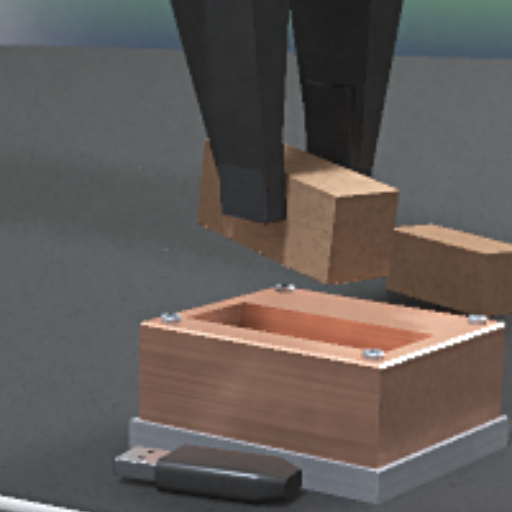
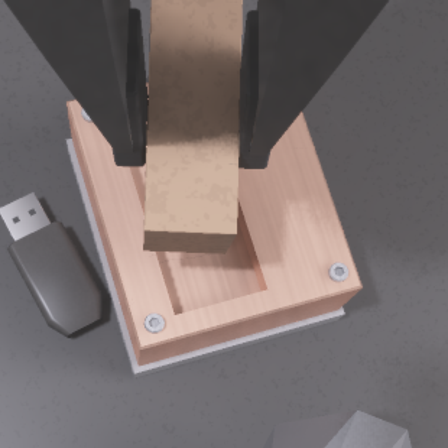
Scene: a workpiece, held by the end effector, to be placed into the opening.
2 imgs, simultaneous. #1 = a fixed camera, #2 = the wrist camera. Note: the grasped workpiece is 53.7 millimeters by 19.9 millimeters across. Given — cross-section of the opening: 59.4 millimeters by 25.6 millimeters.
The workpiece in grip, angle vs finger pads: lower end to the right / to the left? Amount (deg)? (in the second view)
4° left

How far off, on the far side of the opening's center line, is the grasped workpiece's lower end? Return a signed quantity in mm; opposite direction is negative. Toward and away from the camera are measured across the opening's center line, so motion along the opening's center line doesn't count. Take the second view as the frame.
+5.9

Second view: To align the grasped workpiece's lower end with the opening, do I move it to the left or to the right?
Right

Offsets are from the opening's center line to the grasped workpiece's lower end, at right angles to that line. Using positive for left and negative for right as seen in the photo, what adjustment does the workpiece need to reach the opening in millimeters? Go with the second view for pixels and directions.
-2.8 mm

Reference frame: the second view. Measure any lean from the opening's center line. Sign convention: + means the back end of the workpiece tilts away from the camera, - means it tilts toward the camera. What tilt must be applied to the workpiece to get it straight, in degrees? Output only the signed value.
+7

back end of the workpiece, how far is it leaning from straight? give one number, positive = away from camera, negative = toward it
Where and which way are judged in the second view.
-7°

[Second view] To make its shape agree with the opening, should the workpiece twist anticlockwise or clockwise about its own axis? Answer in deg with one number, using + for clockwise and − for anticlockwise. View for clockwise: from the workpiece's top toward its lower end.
-18
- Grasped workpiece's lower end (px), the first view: (290, 249)
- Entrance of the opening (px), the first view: (310, 326)
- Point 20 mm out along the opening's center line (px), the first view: (312, 248)
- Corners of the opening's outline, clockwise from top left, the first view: (185, 317), (243, 302), (436, 335), (383, 353)
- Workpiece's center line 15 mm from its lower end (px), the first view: (297, 192)
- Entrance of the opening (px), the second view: (188, 198)
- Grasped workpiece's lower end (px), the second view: (187, 143)
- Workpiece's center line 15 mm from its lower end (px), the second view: (191, 121)
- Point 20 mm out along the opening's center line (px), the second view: (195, 166)
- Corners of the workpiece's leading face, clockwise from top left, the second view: (149, 33), (230, 38), (225, 254), (143, 250)
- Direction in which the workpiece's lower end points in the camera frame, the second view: [-0.07, 0.05, 1.00]
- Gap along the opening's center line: 18.9 mm
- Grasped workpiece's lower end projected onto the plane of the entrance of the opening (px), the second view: (182, 175)
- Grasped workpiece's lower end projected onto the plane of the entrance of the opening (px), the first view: (288, 322)
